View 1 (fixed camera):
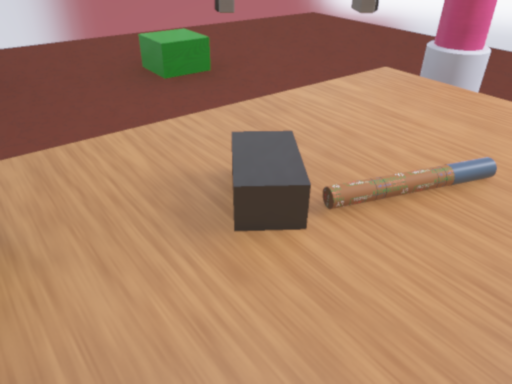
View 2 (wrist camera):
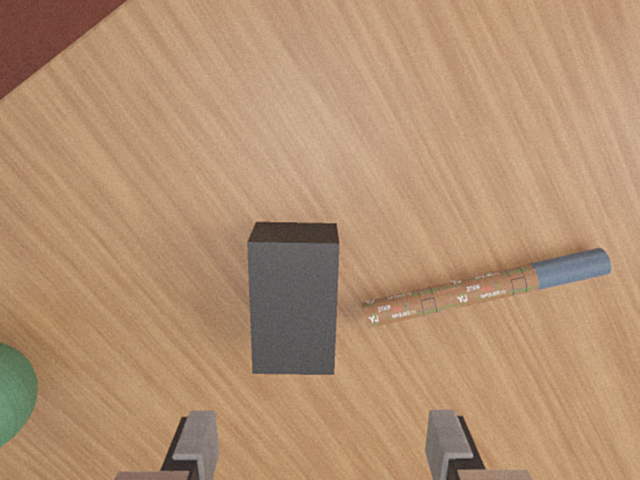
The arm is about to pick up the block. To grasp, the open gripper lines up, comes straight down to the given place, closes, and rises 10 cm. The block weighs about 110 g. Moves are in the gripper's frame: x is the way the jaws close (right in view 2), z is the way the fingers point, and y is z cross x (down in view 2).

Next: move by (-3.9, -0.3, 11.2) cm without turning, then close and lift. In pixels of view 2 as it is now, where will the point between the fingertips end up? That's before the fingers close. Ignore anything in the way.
(252, 279)

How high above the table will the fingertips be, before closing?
1.1 cm

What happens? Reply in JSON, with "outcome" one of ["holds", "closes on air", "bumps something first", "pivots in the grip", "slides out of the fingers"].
{"outcome": "bumps something first"}

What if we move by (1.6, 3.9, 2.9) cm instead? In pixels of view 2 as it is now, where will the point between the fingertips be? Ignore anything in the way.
(359, 451)

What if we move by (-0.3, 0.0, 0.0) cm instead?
(313, 431)
